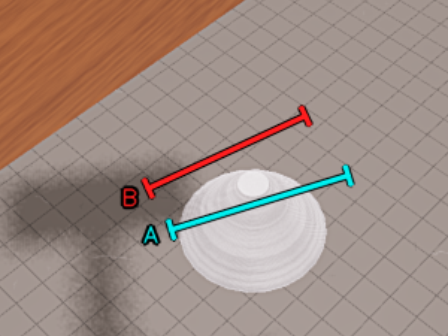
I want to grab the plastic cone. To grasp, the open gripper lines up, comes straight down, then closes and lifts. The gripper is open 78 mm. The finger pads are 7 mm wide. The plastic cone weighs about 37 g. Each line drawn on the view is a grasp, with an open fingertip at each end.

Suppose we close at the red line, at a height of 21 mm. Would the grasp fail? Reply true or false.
true
